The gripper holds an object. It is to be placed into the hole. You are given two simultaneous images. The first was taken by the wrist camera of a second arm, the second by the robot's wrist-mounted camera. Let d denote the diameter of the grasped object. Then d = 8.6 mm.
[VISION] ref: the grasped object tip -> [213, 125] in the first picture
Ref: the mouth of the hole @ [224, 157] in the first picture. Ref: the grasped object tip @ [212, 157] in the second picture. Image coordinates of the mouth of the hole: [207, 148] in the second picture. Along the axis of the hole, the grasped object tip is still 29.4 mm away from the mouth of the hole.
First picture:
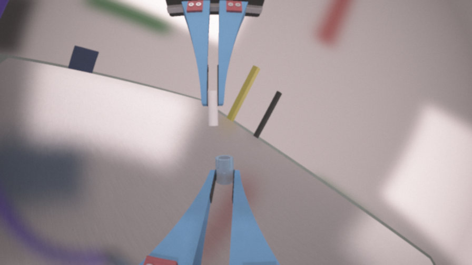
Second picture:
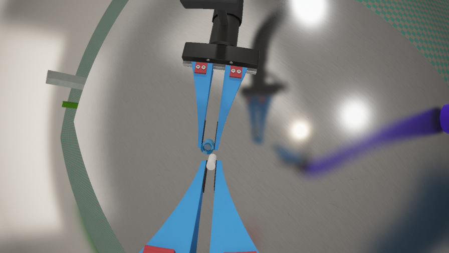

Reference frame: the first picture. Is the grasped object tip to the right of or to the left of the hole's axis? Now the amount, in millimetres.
9.3 mm left
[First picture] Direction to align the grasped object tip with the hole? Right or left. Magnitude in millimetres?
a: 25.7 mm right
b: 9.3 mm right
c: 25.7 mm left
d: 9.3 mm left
b
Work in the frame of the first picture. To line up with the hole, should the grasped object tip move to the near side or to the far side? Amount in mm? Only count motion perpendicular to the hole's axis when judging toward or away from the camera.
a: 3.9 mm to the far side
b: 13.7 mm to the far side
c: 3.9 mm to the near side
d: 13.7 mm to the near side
c
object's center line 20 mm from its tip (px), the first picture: [212, 103]
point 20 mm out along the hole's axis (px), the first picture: [223, 136]
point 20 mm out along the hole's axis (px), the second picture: [205, 151]
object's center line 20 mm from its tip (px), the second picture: [211, 162]
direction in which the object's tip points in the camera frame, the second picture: [-0.01, -0.09, 1.00]
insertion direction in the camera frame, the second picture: [0.00, -0.09, 1.00]
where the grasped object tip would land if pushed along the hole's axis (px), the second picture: [214, 151]
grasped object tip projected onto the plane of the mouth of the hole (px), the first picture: [214, 156]
